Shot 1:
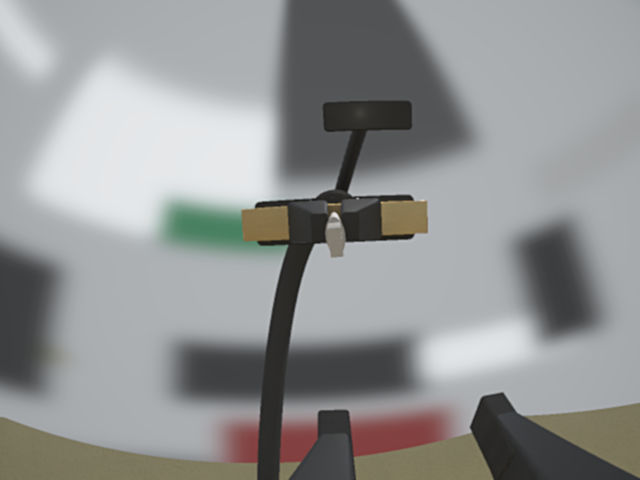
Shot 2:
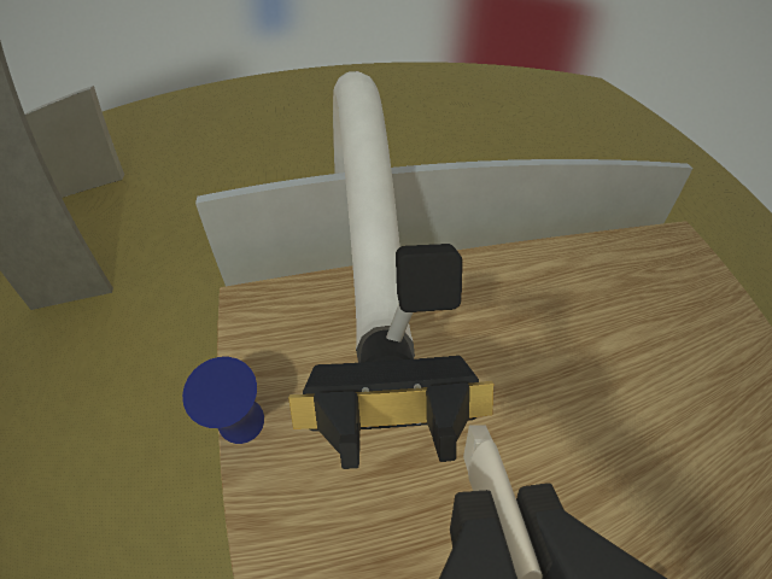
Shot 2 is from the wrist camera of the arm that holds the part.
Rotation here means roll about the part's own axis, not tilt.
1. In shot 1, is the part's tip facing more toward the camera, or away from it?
toward
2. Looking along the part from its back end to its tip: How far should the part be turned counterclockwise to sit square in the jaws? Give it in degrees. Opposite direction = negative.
4
